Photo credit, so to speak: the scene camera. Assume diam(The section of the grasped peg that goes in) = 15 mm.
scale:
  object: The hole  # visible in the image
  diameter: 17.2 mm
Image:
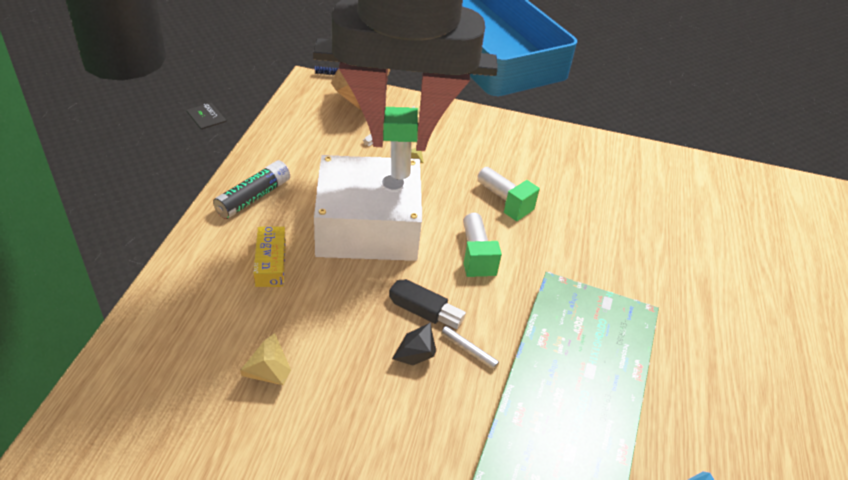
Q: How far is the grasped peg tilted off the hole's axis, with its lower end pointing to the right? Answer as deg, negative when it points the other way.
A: 3.1

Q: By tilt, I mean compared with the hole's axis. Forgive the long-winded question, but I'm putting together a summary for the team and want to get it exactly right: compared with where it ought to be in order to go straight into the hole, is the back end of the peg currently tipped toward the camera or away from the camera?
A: Away

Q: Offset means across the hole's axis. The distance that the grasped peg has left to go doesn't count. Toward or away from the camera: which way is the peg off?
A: Toward the camera

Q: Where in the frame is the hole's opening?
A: (393, 181)

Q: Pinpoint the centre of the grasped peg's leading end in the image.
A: (400, 175)

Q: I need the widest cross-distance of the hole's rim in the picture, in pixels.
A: 23 px

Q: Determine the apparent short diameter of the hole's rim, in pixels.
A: 15 px

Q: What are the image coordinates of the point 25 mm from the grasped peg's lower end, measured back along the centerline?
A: (400, 147)

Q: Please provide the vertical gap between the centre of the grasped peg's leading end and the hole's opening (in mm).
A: 9 mm

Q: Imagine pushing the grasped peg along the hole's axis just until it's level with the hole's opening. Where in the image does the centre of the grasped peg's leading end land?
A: (399, 184)

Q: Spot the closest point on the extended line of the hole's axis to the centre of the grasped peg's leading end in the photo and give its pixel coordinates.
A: (393, 173)
